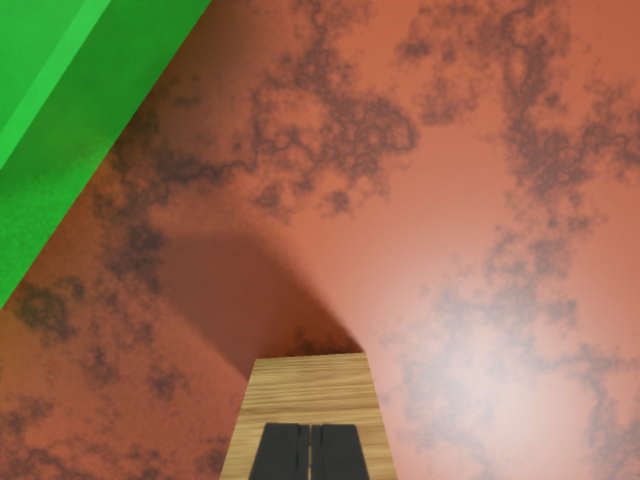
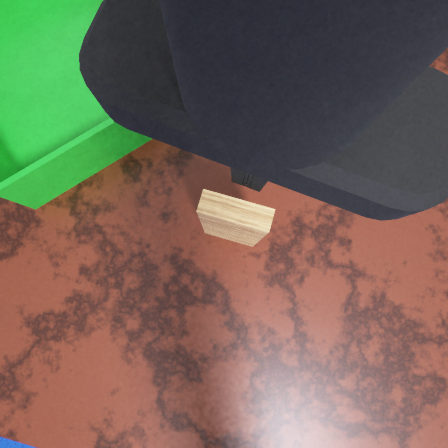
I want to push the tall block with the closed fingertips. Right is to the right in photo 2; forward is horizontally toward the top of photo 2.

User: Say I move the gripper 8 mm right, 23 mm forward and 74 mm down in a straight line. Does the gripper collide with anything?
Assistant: No.
